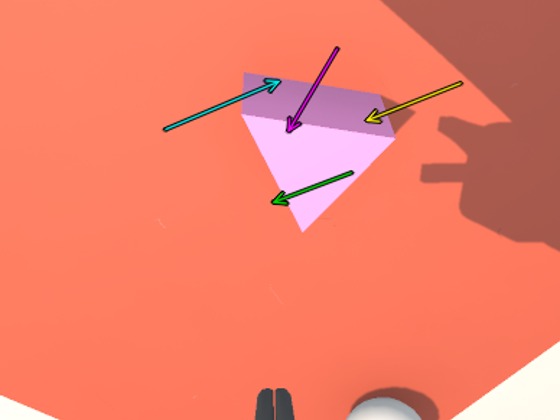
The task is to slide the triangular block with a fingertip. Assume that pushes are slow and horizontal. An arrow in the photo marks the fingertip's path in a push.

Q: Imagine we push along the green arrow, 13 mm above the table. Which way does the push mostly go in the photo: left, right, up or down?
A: left

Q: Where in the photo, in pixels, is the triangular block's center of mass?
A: [310, 139]

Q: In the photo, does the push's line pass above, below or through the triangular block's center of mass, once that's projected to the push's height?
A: Below it

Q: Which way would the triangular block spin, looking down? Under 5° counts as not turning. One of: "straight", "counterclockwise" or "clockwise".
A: clockwise
